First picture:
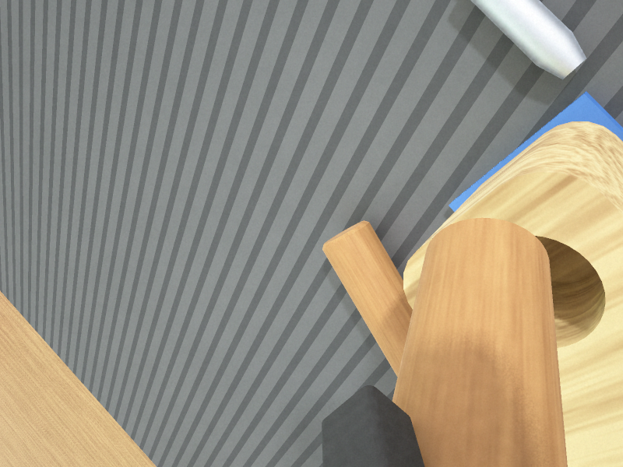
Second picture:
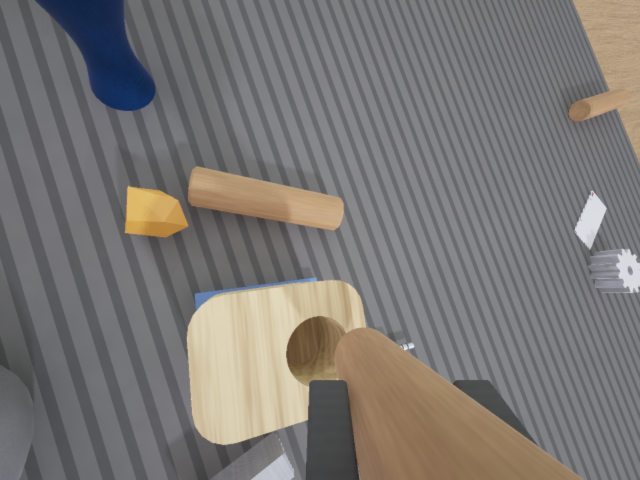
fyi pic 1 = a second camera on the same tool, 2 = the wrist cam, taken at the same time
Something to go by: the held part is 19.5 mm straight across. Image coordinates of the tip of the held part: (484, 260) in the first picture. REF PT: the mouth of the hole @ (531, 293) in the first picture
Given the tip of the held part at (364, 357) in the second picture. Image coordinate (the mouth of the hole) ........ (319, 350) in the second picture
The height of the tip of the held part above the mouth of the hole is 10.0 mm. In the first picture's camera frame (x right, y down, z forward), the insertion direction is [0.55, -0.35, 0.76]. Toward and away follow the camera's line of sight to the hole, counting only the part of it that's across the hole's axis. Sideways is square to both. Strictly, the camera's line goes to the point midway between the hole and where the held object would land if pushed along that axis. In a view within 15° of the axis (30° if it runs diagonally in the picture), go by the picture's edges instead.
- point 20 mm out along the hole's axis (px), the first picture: (507, 352)
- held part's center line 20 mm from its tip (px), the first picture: (477, 353)
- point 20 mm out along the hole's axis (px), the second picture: (343, 366)
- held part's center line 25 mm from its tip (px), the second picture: (382, 385)
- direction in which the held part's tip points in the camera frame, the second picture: [0.00, 0.16, 0.99]
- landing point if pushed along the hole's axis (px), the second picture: (350, 351)
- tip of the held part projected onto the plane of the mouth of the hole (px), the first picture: (498, 239)

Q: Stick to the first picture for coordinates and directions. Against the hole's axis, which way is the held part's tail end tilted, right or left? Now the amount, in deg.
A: 16 deg right

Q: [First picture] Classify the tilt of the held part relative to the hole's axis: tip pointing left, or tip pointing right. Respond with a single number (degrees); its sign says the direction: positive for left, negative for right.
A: 16

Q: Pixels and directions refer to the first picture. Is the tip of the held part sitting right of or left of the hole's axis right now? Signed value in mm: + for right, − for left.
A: -9.2

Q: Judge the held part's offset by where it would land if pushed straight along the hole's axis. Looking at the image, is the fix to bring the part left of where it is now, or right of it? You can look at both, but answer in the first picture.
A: The fix is to bring it right.

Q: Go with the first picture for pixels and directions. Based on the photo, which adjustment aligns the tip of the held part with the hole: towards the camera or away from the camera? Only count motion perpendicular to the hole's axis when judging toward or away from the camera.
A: away

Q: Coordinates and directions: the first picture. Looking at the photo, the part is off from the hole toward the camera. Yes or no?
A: Yes

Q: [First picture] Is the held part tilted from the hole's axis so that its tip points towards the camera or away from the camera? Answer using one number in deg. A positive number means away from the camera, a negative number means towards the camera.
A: -11

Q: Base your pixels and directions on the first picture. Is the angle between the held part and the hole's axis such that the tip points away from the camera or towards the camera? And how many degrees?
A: 11 deg towards
